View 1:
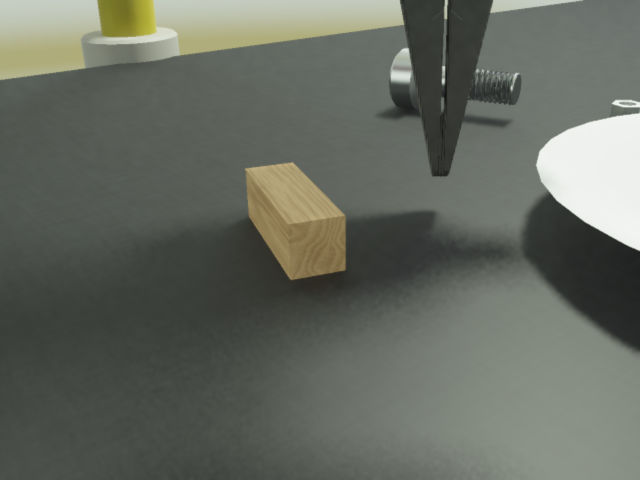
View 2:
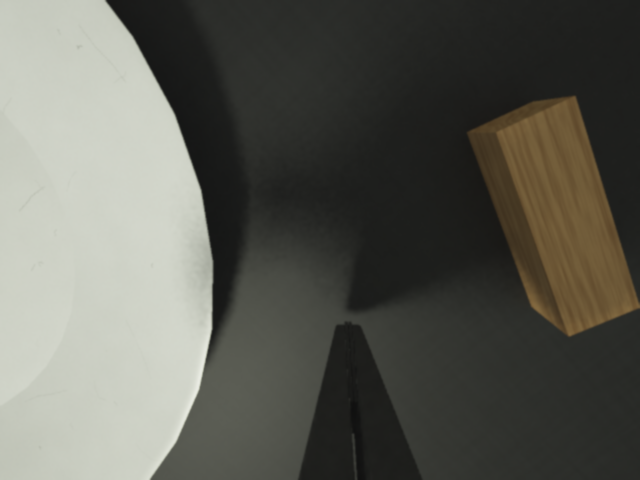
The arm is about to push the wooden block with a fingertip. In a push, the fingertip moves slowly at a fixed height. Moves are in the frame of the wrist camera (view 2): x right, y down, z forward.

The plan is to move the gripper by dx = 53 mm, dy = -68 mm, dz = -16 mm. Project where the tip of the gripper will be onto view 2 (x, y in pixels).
(552, 91)

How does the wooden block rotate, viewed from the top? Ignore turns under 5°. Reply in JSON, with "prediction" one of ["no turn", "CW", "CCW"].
{"prediction": "CW"}
